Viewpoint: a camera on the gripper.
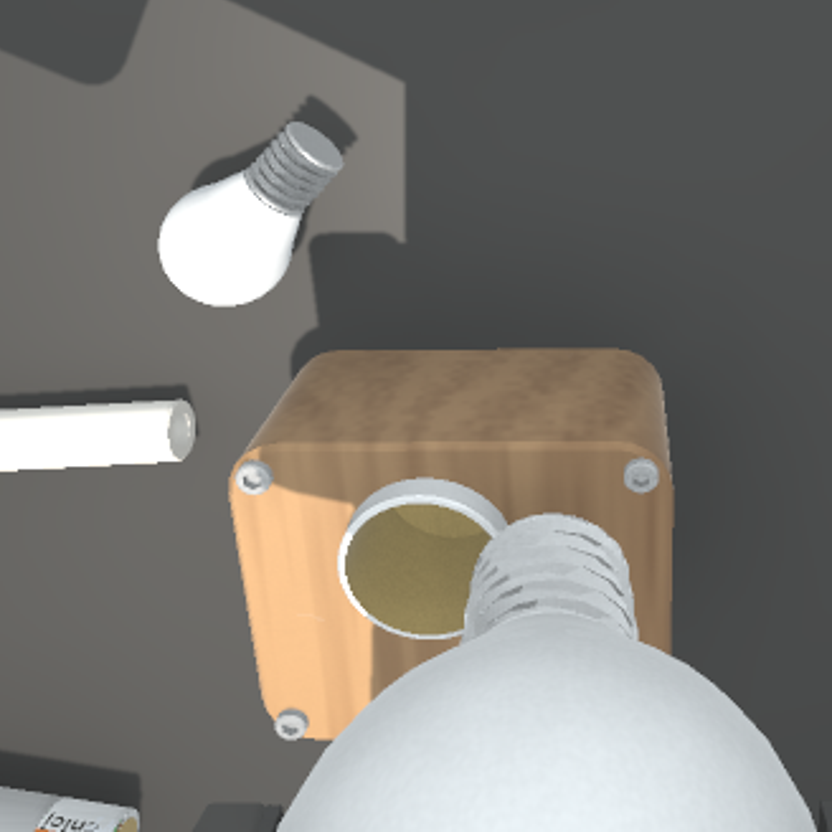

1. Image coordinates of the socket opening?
[424, 571]
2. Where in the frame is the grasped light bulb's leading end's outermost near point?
[563, 516]
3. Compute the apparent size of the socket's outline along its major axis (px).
160
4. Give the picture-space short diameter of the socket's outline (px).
130
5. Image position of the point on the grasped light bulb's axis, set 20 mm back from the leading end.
[549, 666]
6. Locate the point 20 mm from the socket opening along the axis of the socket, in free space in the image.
[397, 664]
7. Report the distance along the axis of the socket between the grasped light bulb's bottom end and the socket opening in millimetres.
3.5 mm
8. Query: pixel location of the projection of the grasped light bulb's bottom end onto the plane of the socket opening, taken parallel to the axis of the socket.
[552, 566]
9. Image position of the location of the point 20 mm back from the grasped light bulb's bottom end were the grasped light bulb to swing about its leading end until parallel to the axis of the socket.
[541, 678]
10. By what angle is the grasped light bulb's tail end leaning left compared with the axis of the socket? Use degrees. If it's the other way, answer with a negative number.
-2
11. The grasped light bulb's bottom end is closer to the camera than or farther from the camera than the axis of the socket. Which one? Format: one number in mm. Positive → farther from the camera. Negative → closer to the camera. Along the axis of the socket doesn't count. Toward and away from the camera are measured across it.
-5.1
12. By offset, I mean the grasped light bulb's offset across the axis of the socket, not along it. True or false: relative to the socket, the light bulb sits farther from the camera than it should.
False
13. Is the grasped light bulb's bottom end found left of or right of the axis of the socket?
Right
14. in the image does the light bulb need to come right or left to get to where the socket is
left
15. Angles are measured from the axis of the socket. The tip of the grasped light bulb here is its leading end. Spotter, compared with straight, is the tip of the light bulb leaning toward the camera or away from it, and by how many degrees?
Away from the camera, 6°
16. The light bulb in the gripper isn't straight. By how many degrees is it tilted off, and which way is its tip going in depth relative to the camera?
6°, tip away from the camera
